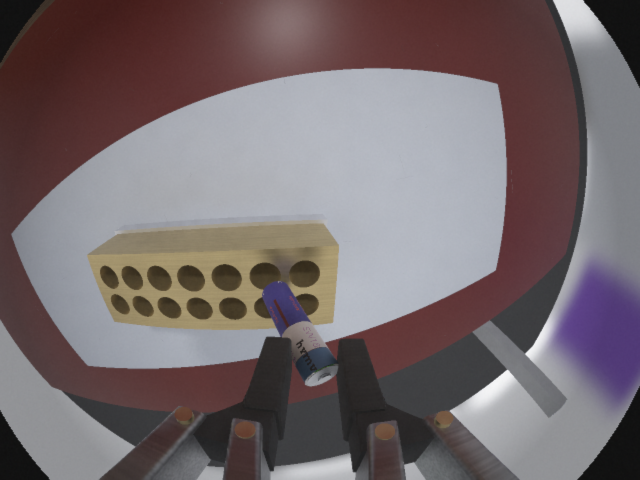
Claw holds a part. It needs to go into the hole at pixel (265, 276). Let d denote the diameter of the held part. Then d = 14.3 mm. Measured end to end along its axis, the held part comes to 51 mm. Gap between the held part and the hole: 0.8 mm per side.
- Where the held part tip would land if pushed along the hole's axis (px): (275, 287)
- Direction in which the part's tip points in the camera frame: [-0.45, -0.44, 0.78]
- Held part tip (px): (275, 292)

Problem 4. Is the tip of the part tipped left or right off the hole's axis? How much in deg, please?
17.6° left

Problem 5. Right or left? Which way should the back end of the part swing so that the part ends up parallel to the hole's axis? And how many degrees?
17.6° left
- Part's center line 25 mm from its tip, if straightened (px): (277, 326)

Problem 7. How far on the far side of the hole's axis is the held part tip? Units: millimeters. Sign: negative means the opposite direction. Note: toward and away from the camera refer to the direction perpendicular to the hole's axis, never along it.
6.4

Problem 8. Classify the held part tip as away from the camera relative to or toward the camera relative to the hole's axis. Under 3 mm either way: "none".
Away

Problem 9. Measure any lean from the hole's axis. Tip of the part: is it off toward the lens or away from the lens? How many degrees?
Toward the lens, 6.4°

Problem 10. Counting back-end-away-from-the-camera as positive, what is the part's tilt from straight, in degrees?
6.4 degrees

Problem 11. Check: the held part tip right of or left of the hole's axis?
Right

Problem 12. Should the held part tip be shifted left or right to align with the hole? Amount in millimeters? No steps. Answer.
5.2 mm left
